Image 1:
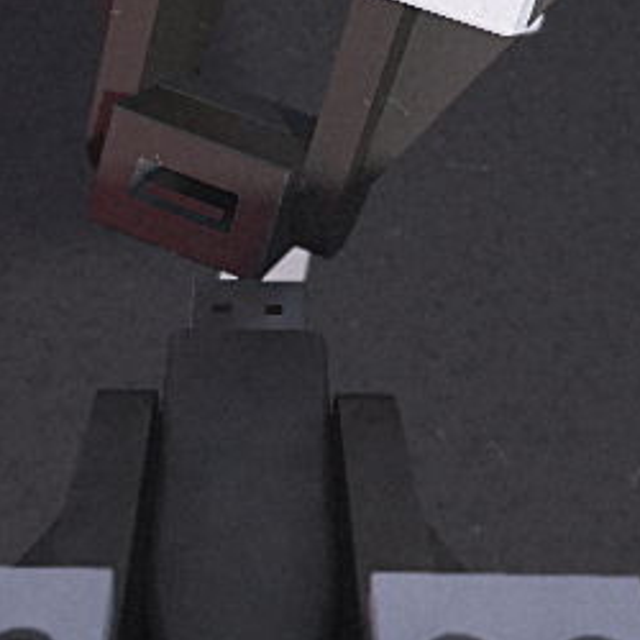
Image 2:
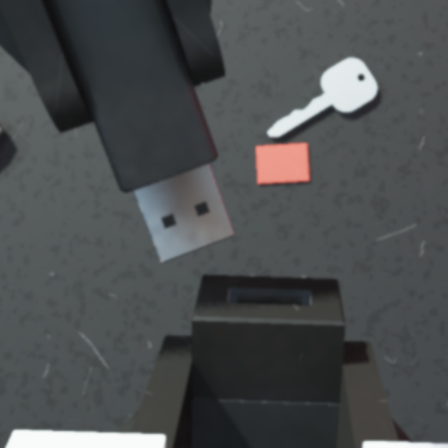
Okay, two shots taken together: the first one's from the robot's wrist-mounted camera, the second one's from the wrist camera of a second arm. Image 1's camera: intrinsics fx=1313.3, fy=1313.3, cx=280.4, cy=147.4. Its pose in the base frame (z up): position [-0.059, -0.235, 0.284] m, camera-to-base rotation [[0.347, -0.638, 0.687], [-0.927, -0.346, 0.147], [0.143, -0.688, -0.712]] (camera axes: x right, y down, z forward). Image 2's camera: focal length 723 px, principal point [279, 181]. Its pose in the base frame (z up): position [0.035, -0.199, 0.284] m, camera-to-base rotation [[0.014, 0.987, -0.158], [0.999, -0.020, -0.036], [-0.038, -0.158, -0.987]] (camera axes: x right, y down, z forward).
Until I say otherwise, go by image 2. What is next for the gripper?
Tilt the held USB connector's rear end 20° to the right and 11° nearer to the camera, pivoting on its tip. Twist it 12° clockwise, as seen from its rear end. Shift the held USB connector 1.1 cm to the right and 0.7 cm nearer to the camera. Then guide it straight in.
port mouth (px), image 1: [183, 195]
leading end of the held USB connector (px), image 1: [248, 295]
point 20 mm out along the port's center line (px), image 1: [106, 247]
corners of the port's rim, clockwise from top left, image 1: [138, 156], [239, 195], [228, 235], [128, 196]
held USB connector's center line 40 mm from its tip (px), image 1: [242, 578]
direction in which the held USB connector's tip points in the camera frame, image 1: [-0.01, -0.47, 0.88]
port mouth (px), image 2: [269, 296]
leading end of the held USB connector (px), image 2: [197, 247]
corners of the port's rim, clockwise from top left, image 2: [229, 287], [310, 290], [311, 305], [226, 303]
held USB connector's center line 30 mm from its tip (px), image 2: [128, 61]
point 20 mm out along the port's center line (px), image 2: [274, 168]
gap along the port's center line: 0.5 cm
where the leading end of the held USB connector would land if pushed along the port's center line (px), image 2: [197, 275]
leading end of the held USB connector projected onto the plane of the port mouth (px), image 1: [262, 281]

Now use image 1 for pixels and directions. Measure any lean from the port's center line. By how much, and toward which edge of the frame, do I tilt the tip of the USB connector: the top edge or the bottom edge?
15° toward the bottom edge

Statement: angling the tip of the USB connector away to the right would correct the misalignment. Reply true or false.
true
